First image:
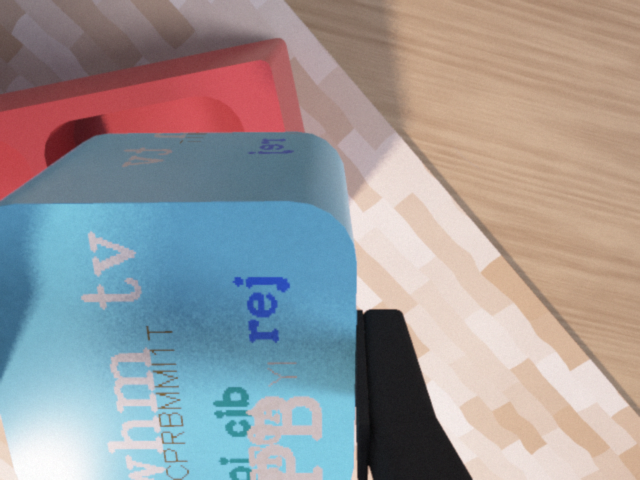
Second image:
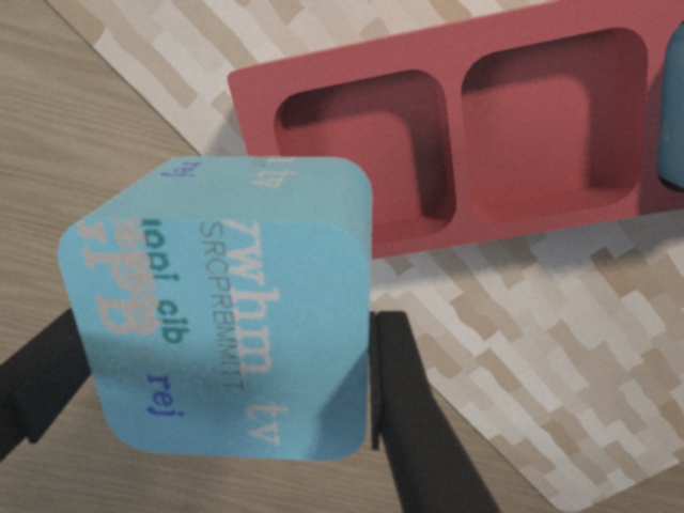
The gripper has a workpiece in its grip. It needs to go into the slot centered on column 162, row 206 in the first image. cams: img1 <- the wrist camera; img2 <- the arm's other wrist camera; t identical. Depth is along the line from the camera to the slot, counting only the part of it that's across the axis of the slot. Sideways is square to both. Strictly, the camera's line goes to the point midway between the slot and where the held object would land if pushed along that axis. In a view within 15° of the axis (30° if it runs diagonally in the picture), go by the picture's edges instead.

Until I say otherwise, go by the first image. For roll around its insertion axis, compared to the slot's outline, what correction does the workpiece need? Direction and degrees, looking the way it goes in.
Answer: Counterclockwise 10.6°

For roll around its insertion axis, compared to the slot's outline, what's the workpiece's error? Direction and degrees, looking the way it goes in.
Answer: Clockwise 10.6°

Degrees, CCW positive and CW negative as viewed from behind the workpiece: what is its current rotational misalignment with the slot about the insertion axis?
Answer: -10.6°

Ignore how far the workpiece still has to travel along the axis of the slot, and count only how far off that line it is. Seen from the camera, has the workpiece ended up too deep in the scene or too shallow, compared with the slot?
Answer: Too shallow

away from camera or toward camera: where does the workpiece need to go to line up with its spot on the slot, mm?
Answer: away from camera, 22.8 mm

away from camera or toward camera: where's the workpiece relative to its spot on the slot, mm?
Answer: toward camera, 22.8 mm

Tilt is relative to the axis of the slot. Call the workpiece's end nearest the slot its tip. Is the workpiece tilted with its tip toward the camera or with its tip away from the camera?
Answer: It's tilted 2.5° with its tip away from the camera.

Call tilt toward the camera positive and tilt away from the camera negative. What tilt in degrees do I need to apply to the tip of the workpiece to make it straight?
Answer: +2.5°

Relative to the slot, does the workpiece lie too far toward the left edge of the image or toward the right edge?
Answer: It lies too far toward the right edge.
